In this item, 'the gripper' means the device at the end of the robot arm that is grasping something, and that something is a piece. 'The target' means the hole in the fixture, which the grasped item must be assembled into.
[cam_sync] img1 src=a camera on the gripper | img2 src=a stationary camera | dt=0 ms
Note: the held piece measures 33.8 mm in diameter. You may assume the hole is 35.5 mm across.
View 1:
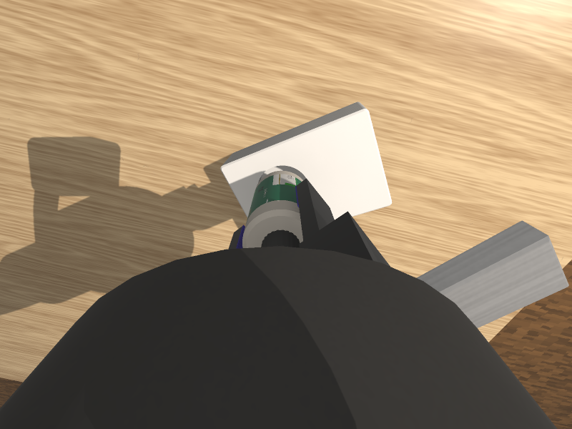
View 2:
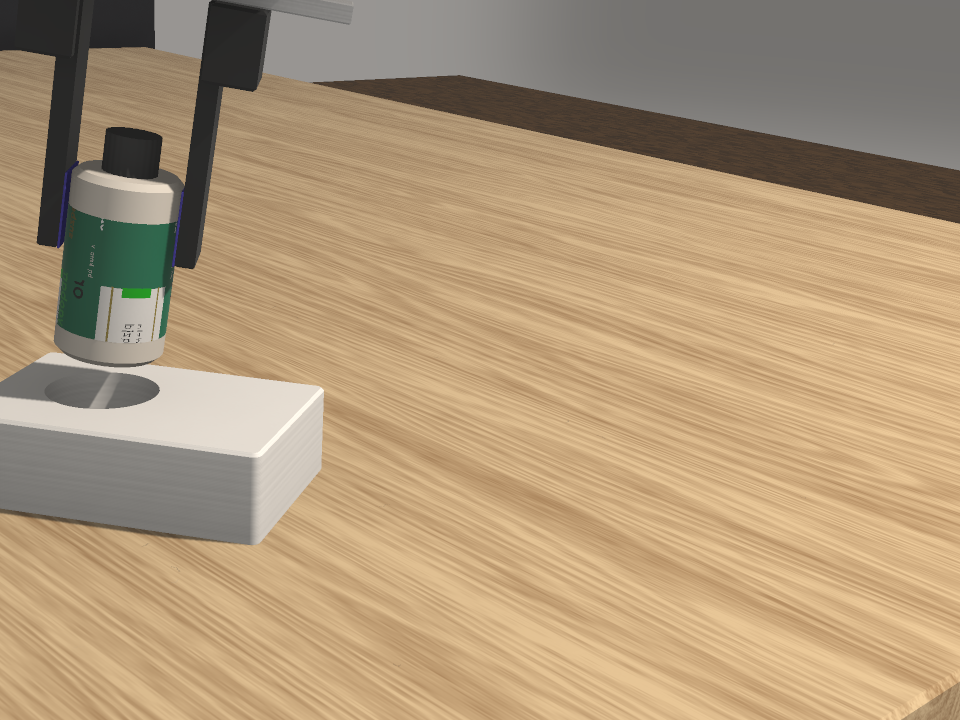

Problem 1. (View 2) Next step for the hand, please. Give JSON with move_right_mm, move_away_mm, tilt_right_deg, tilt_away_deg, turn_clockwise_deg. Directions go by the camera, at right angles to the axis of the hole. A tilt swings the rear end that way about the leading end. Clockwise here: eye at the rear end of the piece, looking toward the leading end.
{"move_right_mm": -1.9, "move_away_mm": -1.4, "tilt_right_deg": -7, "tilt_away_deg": 1, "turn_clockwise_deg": 0}
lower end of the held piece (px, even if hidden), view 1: (281, 195)
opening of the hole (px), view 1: (283, 190)
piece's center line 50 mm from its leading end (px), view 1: (281, 237)
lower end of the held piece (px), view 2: (108, 351)
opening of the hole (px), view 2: (102, 390)
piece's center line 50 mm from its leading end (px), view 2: (126, 197)
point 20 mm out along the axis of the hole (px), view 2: (101, 329)
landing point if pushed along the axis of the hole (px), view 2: (108, 388)
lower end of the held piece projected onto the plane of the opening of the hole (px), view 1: (283, 187)
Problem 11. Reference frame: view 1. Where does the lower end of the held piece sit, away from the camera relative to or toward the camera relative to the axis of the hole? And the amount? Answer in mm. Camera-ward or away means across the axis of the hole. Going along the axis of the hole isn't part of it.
toward, 2 mm
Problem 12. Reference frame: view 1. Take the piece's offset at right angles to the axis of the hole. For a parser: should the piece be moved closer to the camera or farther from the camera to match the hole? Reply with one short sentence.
It should be moved farther from the camera.
